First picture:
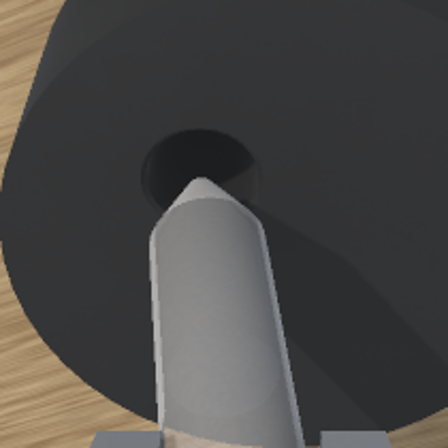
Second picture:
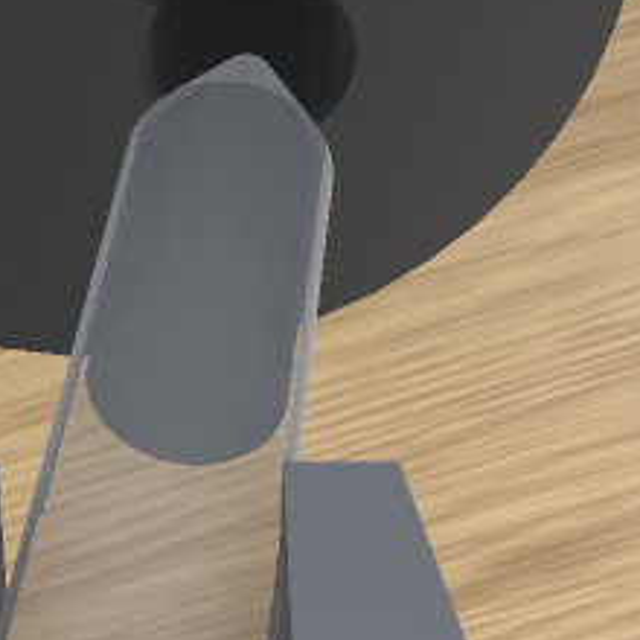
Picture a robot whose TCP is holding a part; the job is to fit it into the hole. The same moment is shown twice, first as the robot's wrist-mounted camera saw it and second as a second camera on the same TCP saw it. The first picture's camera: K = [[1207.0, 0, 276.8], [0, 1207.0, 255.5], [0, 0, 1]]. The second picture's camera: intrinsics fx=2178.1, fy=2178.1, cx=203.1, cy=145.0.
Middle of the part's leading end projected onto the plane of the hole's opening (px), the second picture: x=247, y=58
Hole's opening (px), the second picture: x=247, y=55
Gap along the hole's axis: 2.7 mm
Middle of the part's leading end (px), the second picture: x=247, y=75
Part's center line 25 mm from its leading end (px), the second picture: x=212, y=255
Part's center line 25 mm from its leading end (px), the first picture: x=214, y=297
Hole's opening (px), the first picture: x=202, y=180
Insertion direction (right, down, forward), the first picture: [0.00, -0.60, 0.80]
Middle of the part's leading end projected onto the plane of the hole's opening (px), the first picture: x=202, y=179
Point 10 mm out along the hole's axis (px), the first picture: x=198, y=220
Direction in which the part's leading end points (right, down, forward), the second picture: [0.12, -0.53, 0.84]
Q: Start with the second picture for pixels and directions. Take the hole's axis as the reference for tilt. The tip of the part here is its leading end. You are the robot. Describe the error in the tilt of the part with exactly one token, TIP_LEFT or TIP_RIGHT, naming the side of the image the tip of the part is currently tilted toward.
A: TIP_RIGHT
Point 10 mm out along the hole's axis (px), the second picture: x=249, y=119
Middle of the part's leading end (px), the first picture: x=201, y=189
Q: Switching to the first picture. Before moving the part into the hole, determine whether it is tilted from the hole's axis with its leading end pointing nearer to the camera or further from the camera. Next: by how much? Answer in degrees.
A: 1.5° further
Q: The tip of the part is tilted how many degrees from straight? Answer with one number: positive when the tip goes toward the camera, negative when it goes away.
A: -1.5°
